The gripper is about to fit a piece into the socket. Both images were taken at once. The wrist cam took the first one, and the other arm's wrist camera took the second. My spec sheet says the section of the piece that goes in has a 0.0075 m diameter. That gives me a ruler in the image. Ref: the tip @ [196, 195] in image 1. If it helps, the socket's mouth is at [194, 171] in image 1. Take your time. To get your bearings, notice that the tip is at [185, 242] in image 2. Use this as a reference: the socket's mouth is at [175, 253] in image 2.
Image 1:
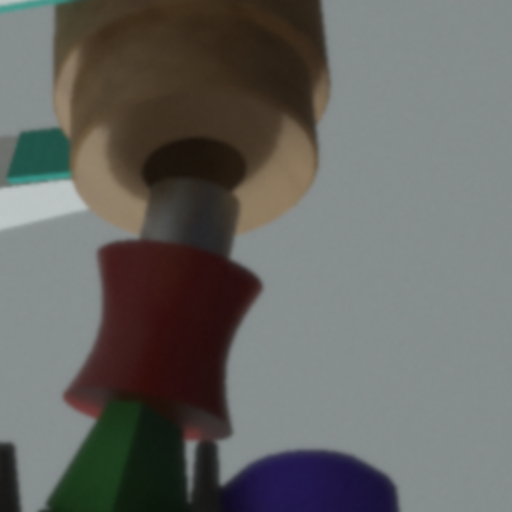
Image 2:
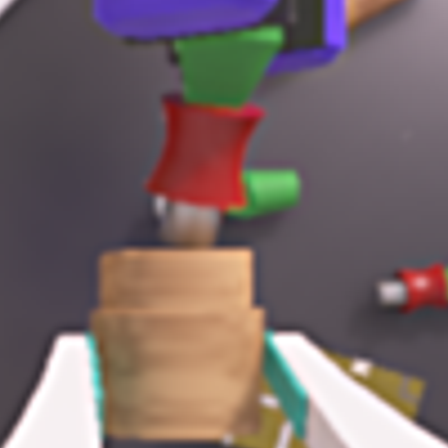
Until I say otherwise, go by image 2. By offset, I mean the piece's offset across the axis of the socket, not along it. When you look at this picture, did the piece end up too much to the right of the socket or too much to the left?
right

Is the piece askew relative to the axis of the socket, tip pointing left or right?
Left

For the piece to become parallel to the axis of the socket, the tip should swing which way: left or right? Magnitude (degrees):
11° right

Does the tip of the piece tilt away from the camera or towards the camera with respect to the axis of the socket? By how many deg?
19° away
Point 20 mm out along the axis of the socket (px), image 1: [203, 380]
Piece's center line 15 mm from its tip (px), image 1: [157, 369]
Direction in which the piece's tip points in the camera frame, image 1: [0.23, -0.94, 0.26]
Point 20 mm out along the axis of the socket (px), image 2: [175, 105]
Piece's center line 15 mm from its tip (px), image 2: [207, 133]
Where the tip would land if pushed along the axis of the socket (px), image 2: [185, 253]
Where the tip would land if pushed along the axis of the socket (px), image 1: [195, 181]

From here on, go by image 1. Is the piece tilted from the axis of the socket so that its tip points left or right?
Right
